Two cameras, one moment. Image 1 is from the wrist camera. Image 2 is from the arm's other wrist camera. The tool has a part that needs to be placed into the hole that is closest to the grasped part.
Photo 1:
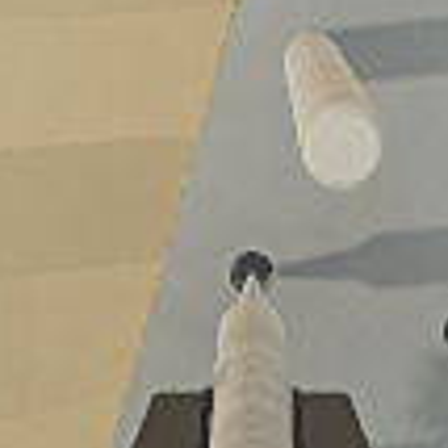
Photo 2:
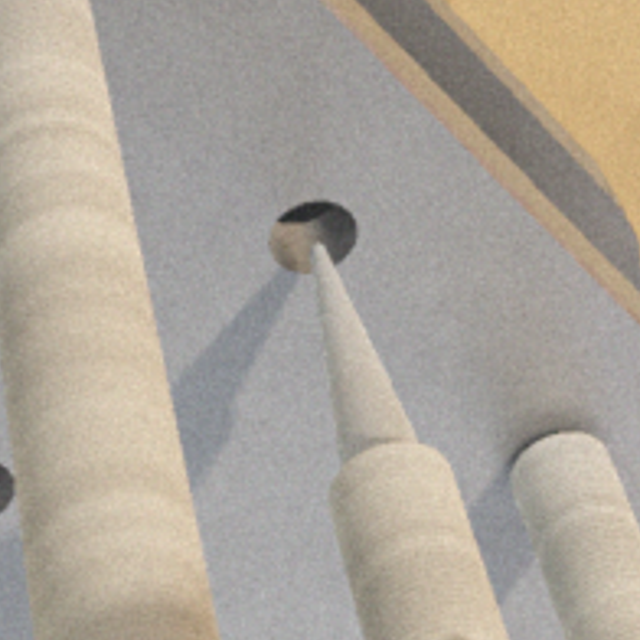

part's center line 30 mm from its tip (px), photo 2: (405, 539)
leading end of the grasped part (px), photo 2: (317, 250)
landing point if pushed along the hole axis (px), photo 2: (313, 237)
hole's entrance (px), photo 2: (313, 237)
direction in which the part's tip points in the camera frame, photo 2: [-0.26, -0.50, 0.82]
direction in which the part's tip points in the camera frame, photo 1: [-0.02, -0.02, 1.00]
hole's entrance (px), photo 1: (252, 274)
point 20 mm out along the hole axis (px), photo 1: (251, 316)
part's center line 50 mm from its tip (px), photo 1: (251, 406)

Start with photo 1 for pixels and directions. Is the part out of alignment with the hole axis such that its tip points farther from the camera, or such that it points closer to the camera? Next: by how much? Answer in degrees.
0°
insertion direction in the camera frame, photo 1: [-0.02, -0.03, 1.00]
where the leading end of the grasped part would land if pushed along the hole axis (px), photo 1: (252, 274)
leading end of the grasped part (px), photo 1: (252, 277)
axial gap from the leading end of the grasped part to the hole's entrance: 1.6 mm
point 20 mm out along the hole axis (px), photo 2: (367, 417)
